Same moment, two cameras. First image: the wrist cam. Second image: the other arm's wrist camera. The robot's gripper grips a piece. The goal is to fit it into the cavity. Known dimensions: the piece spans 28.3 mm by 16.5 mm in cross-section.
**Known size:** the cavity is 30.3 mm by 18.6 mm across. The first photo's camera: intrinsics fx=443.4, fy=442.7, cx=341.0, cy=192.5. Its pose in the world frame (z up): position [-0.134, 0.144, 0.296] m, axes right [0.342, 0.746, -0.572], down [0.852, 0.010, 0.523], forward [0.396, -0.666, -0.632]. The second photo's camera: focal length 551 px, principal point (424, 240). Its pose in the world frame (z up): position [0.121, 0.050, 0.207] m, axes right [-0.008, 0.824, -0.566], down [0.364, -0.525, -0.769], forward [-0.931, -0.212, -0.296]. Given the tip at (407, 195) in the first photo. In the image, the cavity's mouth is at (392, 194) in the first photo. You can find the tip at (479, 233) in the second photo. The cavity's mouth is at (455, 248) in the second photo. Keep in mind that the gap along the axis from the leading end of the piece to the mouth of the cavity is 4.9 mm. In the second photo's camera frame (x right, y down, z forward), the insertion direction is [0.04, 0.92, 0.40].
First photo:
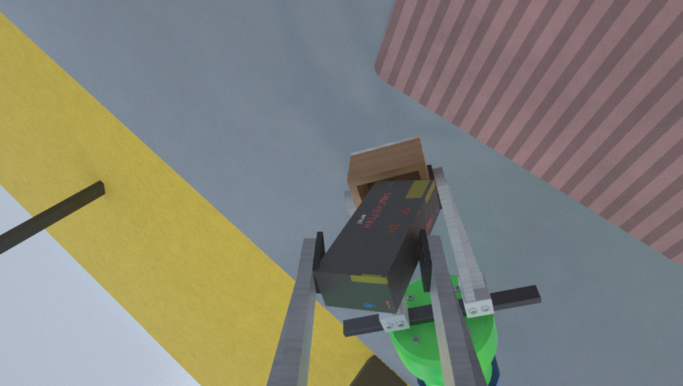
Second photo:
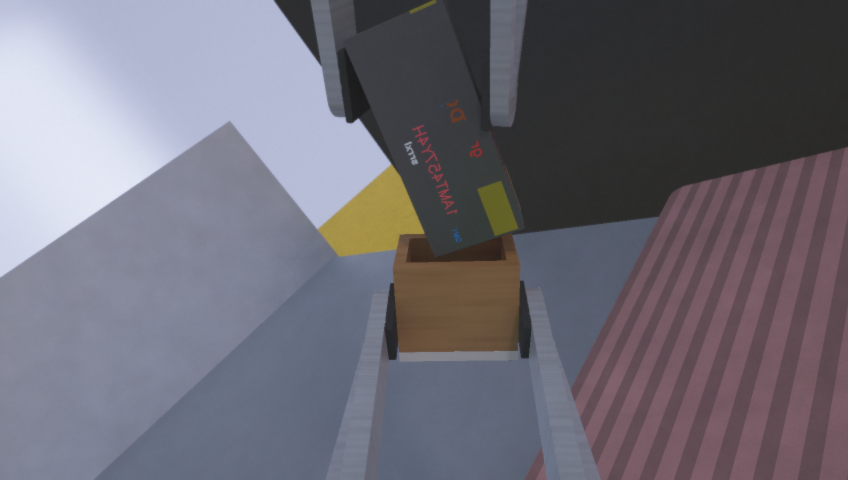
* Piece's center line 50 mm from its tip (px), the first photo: (370, 262)
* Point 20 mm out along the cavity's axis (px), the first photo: (393, 216)
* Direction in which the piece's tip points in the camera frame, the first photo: [0.40, -0.51, 0.77]
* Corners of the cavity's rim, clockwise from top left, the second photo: (409, 238), (501, 236), (506, 260), (405, 262)
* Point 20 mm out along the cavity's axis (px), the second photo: (454, 188)
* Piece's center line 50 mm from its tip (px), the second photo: (419, 79)
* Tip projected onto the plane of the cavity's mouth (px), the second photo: (479, 247)
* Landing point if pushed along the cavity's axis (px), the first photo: (407, 190)
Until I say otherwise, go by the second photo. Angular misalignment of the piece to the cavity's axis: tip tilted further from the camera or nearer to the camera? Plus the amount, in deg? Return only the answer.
Nearer, 1°
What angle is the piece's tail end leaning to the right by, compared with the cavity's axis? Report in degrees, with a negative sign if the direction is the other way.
-20
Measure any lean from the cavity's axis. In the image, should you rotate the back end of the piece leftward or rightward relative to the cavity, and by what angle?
Rightward, 20°
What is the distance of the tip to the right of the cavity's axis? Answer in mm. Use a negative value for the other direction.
8
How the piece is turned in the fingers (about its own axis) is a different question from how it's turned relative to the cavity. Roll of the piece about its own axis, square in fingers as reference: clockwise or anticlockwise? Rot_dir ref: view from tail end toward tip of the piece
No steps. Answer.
Anticlockwise
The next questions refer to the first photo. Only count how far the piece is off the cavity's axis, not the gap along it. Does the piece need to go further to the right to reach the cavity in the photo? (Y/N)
N
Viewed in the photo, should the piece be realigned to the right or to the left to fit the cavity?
Left
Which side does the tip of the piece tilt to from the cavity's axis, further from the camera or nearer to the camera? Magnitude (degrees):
Nearer, 2°
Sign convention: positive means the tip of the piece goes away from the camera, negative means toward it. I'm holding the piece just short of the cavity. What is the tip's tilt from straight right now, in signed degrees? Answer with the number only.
-2
